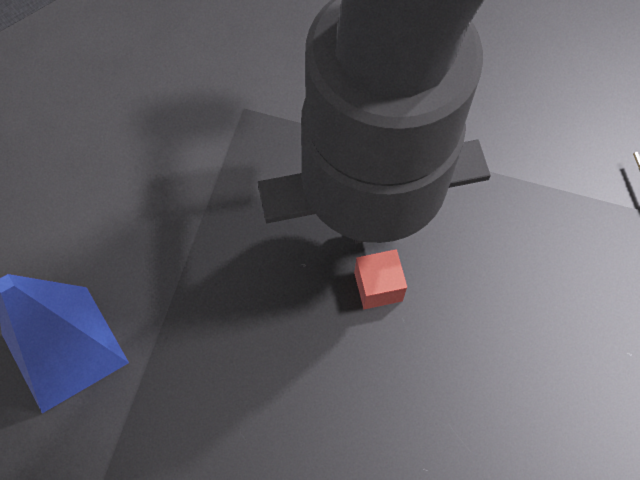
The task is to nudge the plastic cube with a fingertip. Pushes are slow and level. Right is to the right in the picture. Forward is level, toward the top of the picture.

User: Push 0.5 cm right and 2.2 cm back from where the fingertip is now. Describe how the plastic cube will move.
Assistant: It slides along with almost no turn.
